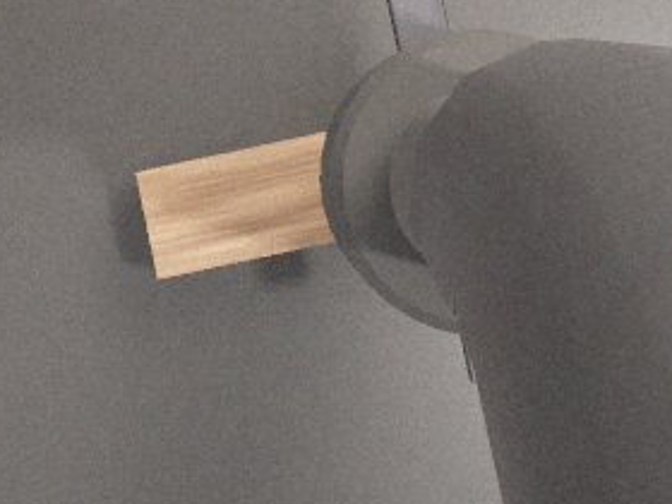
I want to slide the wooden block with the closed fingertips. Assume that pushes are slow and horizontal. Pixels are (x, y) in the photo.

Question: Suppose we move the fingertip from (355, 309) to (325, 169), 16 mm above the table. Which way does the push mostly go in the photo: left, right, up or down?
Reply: up

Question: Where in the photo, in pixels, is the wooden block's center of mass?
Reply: (256, 200)

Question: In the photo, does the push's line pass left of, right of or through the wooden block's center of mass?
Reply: Right of it

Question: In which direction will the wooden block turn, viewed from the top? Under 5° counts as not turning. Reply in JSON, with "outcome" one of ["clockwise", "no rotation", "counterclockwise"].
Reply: {"outcome": "counterclockwise"}
